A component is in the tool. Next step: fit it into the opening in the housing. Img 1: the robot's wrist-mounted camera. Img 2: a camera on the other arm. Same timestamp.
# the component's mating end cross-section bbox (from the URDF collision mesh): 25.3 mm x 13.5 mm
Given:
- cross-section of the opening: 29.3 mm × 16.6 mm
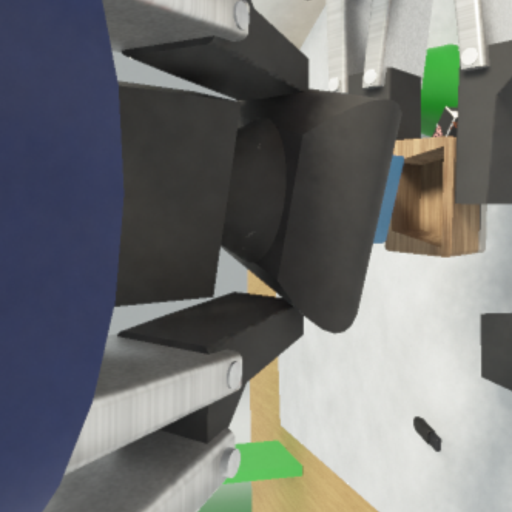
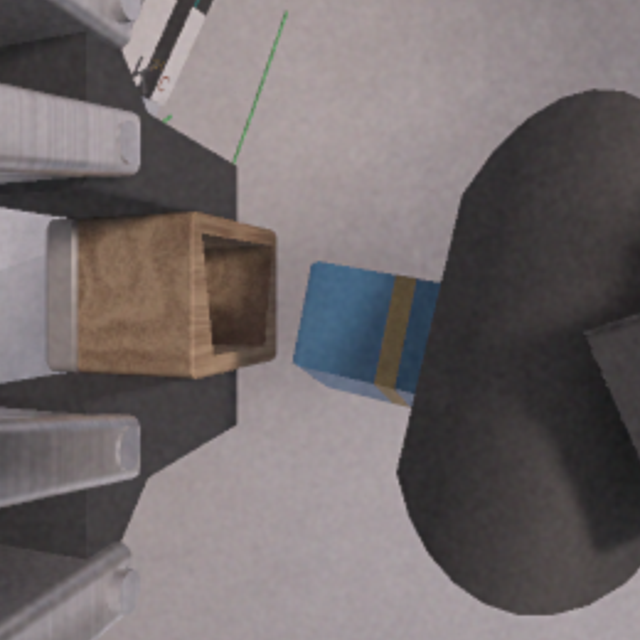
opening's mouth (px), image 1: x=416, y=196
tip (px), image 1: x=379, y=194
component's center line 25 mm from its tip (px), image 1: x=309, y=192
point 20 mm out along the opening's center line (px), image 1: x=377, y=195
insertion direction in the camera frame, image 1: [0.75, 0.00, 0.66]
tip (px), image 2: x=318, y=330
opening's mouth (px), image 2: x=241, y=295
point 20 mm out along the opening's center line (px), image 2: x=376, y=295
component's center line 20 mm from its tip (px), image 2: x=465, y=361
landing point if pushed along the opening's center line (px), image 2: x=240, y=328
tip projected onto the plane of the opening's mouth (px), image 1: x=401, y=195
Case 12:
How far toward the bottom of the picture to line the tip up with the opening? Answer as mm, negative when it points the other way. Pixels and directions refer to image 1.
0.4
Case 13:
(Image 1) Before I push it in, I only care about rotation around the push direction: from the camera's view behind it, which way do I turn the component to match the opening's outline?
Counterclockwise
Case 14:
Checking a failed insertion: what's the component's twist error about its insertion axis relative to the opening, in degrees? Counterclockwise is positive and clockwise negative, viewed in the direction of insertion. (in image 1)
-15°
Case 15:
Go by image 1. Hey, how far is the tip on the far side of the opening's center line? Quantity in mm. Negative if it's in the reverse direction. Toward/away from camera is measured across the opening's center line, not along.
5.0
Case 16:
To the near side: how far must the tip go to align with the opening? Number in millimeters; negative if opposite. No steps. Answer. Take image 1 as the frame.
5.0
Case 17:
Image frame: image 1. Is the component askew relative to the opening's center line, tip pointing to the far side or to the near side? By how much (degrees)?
11 deg to the near side
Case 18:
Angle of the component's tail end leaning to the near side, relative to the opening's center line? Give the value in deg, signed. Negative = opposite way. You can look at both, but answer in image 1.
-11
